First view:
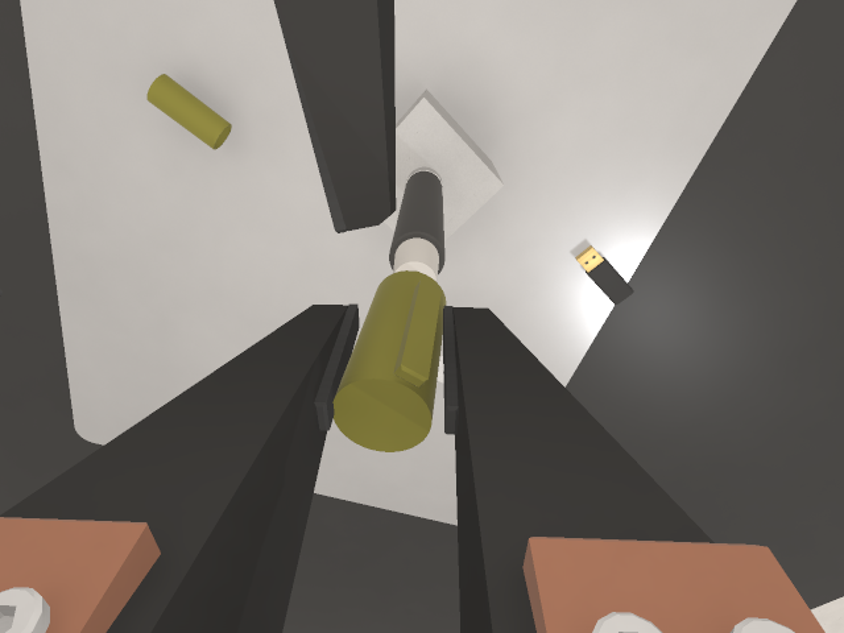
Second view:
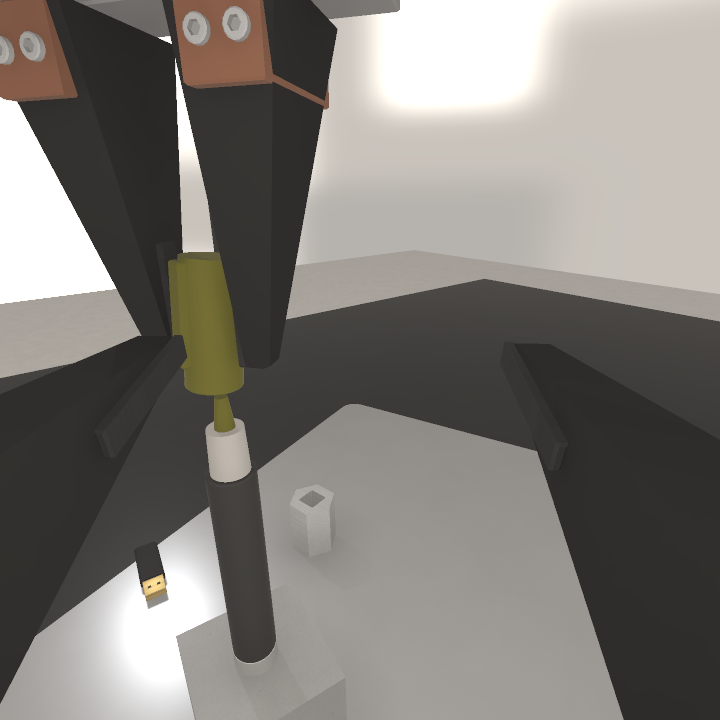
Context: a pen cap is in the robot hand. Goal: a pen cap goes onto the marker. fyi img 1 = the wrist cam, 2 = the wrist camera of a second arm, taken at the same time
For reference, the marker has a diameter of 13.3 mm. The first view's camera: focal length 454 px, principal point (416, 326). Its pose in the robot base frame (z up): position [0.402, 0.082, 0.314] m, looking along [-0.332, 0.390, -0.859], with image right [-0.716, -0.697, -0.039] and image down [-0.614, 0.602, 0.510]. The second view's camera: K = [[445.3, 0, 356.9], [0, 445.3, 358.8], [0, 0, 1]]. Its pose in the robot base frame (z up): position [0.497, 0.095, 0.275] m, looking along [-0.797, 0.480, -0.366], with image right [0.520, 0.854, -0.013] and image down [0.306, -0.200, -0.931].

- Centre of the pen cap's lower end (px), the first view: (410, 302)
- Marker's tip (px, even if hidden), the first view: (412, 300)
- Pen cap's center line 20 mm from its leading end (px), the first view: (397, 353)
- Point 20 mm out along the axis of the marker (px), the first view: (408, 344)
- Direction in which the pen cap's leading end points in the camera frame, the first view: [0.12, -0.55, 0.83]
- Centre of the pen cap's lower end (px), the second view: (214, 384)
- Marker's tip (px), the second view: (220, 396)
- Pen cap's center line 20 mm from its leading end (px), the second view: (212, 319)
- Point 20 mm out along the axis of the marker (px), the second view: (212, 335)
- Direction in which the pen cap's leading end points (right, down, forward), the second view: [-0.08, 0.94, 0.33]
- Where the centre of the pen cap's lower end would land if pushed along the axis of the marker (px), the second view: (217, 400)
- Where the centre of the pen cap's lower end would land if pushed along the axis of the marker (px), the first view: (411, 292)

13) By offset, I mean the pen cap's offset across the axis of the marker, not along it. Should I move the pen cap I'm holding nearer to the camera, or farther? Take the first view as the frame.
I should move it farther.

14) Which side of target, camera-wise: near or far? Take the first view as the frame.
Near.

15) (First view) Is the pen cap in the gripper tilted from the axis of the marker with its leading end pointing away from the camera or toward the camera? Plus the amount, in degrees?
Toward, 3.5°
